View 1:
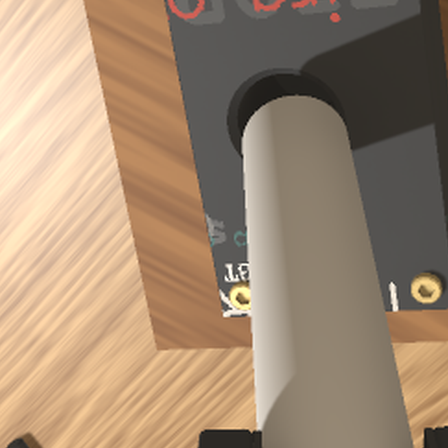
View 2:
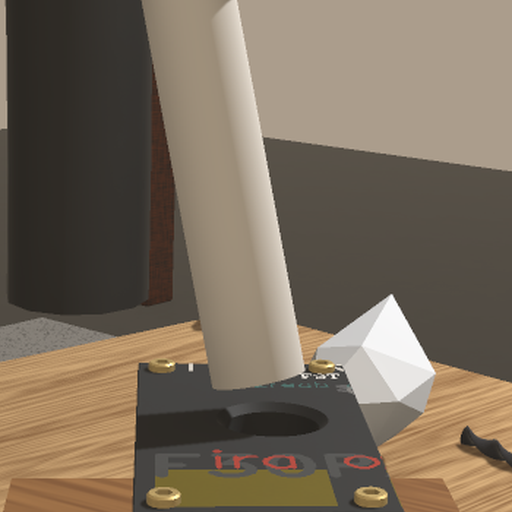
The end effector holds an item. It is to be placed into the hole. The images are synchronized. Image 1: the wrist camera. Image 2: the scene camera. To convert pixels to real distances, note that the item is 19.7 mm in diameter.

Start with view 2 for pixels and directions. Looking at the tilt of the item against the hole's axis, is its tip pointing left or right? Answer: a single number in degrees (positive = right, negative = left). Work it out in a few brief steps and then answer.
Tip at (258, 378)
50 mm back along its center line: (215, 142)
If it were straight, that would be at (266, 140)
The difference has a component of 51.2 px left
At about 4.83 px/mm, that's 51.2 / 4.83 = 10.6 mm
Its tail end leans asin(10.6 / 50) = 12° that way, so its tip points right
Answer: 12
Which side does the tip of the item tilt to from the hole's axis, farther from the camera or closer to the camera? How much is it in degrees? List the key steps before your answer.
If it were straight, the item would be seen about 74° from end-on
It's seen about 81° from end-on
Its tail end leans 81 - 74 = 7° farther from the camera, so its tip points closer to the camera
Answer: Closer, 7°
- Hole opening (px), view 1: (286, 125)
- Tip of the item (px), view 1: (295, 142)
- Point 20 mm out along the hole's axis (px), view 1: (267, 167)
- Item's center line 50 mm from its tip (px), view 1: (316, 307)
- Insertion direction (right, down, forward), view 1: [0.21, -0.35, 0.92]
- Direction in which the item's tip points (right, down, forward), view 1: [-0.02, -0.45, 0.89]
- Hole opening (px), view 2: (272, 418)
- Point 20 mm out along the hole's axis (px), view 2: (275, 325)
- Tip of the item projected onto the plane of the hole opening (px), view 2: (257, 418)
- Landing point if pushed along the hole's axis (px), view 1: (302, 124)
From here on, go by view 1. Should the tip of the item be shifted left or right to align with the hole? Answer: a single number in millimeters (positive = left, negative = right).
2.8
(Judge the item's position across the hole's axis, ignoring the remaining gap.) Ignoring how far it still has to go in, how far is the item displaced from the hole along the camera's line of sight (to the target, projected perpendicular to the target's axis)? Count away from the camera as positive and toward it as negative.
-1.3 mm
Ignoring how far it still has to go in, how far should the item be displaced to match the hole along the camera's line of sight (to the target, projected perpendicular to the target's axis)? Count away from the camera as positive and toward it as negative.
+1.3 mm
